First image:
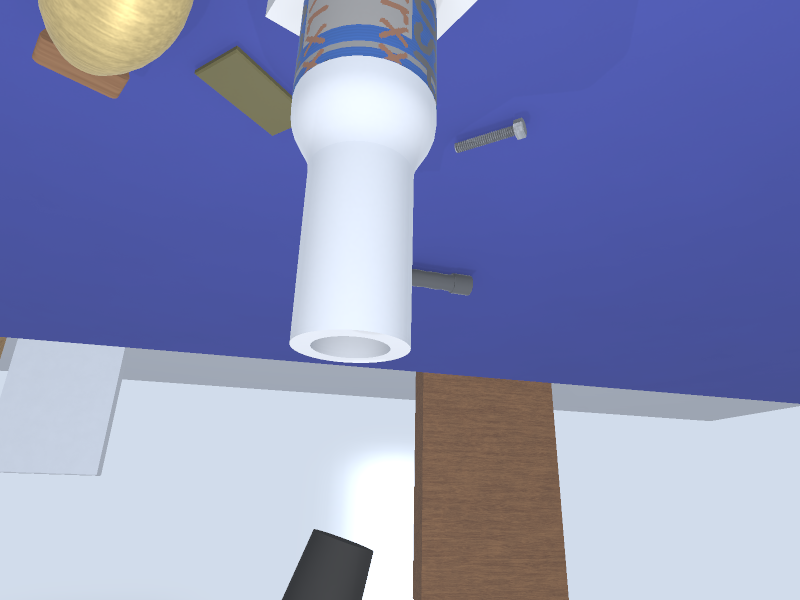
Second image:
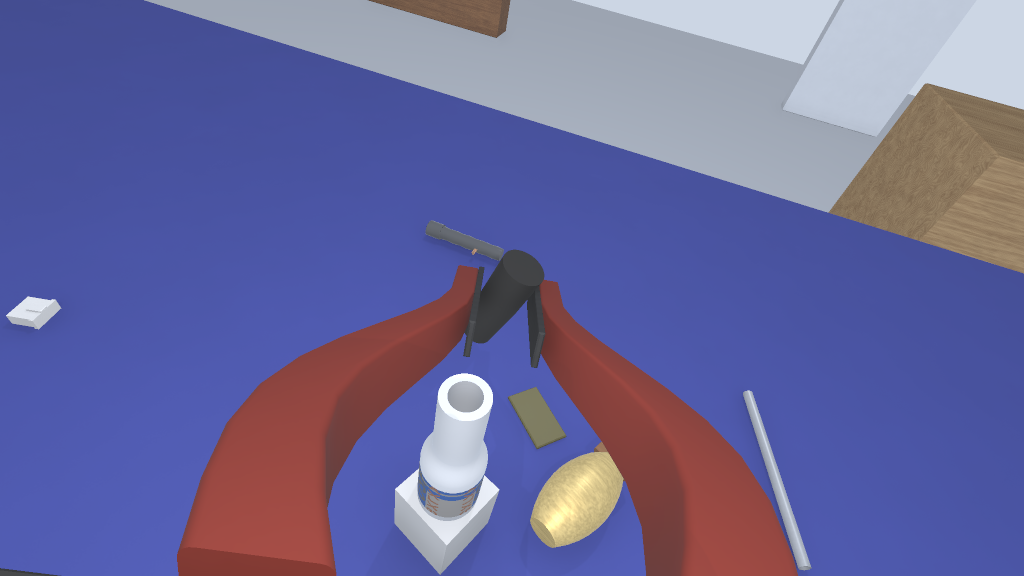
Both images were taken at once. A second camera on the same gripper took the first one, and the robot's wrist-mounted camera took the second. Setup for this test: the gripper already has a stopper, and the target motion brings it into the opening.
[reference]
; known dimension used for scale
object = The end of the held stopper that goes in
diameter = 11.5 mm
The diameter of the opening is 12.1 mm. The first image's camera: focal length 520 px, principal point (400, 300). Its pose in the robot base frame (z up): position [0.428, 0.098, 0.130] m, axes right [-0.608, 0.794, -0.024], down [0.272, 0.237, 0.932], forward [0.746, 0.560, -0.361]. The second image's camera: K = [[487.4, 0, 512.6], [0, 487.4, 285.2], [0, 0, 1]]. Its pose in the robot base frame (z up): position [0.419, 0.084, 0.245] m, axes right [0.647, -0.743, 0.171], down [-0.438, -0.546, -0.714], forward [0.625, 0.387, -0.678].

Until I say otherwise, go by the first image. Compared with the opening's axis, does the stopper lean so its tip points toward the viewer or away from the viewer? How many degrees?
Away, 1°

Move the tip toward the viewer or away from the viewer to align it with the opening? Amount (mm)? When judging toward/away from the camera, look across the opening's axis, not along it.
Toward, 5 mm

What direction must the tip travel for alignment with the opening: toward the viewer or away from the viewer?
Toward
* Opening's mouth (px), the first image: (350, 347)
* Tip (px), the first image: (343, 540)
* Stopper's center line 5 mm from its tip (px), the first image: (330, 577)
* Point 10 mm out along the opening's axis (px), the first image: (346, 415)
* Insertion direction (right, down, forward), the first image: [0.02, -0.93, 0.36]
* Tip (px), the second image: (477, 330)
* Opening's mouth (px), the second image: (465, 396)
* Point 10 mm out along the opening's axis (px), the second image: (469, 378)
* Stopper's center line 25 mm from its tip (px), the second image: (515, 279)
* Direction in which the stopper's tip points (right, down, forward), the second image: [-0.45, 0.61, 0.66]
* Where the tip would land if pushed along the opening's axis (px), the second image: (467, 382)
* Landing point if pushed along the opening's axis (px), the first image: (354, 357)
